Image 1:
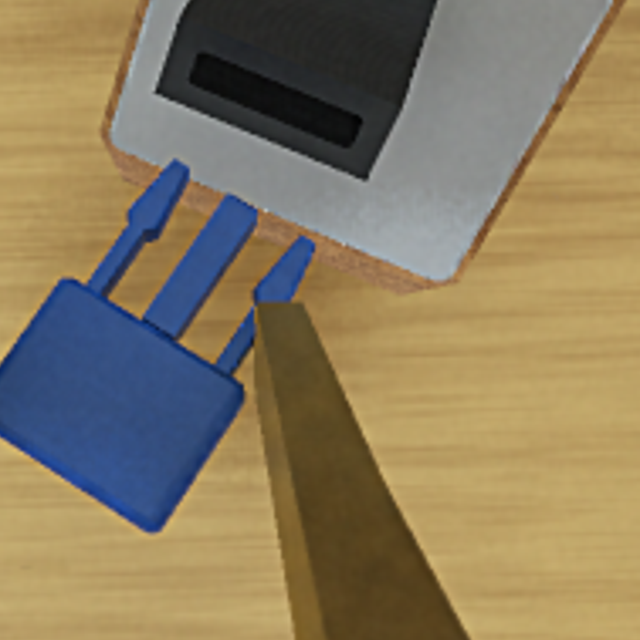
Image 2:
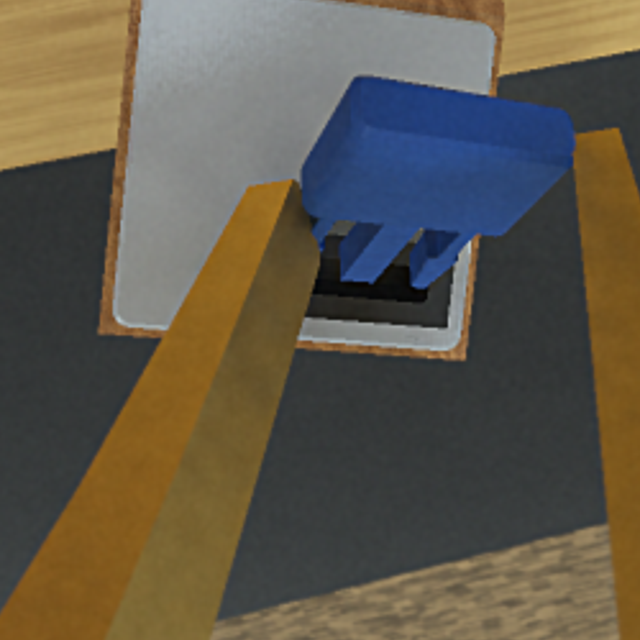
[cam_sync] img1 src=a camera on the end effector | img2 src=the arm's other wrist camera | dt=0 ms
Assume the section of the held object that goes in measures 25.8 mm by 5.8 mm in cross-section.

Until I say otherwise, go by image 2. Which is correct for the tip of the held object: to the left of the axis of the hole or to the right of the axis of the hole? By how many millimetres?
1 mm left
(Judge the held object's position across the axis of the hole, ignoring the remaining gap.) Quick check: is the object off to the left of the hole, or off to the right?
It's off to the left.
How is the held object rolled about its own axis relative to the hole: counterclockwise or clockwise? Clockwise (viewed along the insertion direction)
counterclockwise
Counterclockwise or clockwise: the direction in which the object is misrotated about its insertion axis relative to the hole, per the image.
counterclockwise
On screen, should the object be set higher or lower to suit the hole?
lower
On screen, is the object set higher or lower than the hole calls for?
higher
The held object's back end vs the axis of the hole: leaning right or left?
right
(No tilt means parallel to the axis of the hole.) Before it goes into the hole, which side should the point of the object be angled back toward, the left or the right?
It should be angled back toward the right.
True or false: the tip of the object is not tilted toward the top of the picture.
True
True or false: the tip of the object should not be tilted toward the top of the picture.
False
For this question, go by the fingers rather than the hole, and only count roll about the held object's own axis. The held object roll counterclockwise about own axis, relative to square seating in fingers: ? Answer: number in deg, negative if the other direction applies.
0.5
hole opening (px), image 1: x=275, y=100
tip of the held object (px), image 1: x=243, y=207
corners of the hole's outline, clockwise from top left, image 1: x=198, y=49, x=365, y=118, x=350, y=150, x=186, y=83
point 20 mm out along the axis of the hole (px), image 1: x=240, y=177
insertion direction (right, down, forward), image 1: [0.29, -0.63, 0.73]
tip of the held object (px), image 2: x=355, y=265
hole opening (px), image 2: x=353, y=279
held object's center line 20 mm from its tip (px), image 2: x=400, y=208
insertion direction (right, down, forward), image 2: [-0.23, -0.08, 0.97]
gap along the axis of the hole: 20 mm
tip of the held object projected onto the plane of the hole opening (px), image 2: x=344, y=251
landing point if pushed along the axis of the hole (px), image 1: x=277, y=129
